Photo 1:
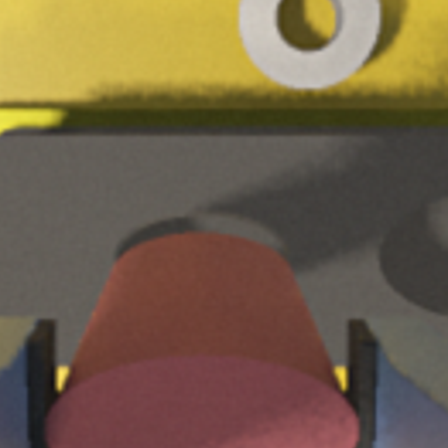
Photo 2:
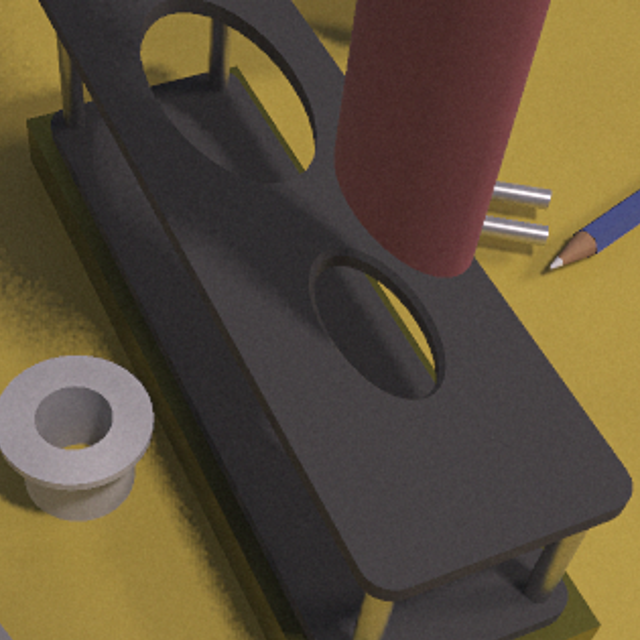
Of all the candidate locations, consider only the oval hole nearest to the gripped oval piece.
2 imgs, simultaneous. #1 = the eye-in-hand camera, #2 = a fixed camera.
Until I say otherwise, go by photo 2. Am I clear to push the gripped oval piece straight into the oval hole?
Yes. It's lined up and straight, so push it straight in.
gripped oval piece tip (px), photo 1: [201, 277]
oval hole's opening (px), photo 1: [201, 257]
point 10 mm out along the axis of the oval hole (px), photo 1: [201, 263]
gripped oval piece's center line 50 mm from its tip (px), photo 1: [201, 327]
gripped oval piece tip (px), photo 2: [402, 199]
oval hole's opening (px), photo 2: [375, 320]
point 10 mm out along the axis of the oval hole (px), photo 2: [384, 280]
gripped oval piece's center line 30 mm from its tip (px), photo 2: [439, 27]
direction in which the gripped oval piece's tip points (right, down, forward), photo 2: [-0.04, 0.54, 0.84]
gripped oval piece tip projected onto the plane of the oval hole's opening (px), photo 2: [375, 320]
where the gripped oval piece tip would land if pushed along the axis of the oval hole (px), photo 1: [201, 257]
